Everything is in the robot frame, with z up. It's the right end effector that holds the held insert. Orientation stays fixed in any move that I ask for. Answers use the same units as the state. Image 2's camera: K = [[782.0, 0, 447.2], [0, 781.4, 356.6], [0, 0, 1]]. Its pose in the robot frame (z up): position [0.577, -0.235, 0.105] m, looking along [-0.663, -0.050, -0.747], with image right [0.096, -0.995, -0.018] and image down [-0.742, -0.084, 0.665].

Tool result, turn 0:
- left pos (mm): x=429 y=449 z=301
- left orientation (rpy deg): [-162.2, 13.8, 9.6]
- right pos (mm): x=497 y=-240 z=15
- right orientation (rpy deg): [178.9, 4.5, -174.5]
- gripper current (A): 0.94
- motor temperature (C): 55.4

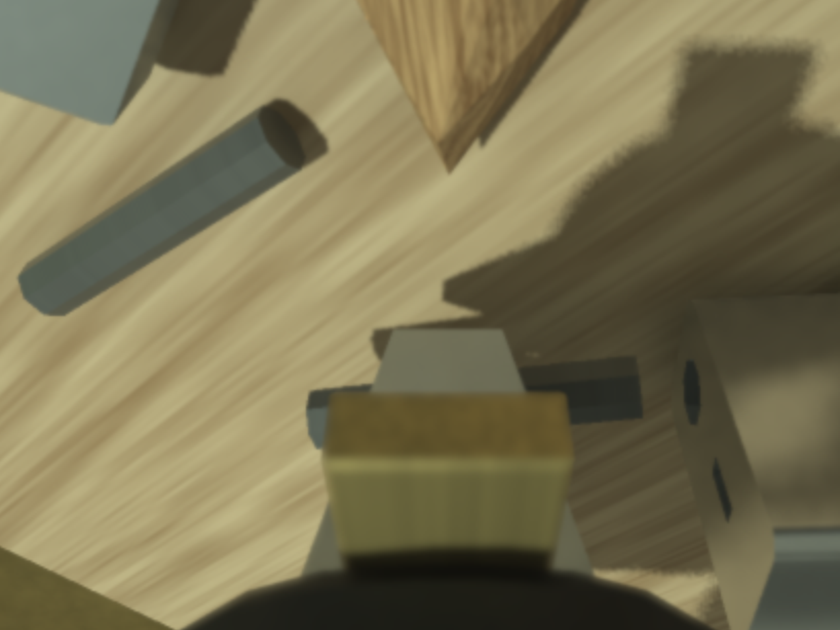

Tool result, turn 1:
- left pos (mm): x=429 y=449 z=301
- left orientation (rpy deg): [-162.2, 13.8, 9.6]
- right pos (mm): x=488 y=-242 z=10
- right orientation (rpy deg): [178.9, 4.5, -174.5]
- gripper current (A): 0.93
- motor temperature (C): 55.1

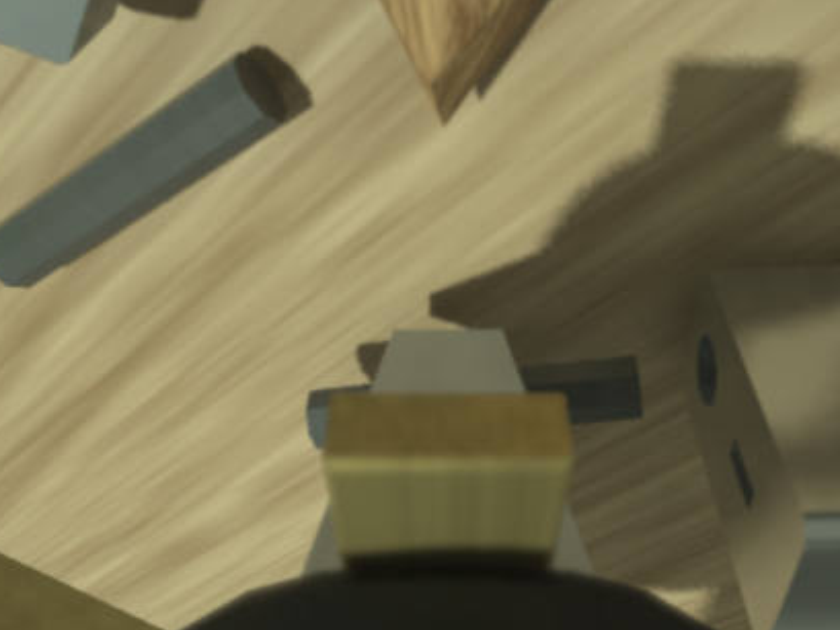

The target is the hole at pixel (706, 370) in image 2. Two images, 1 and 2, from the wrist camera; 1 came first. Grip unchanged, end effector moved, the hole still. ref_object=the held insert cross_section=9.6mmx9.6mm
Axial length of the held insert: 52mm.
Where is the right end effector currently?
x=488 y=-242 z=10
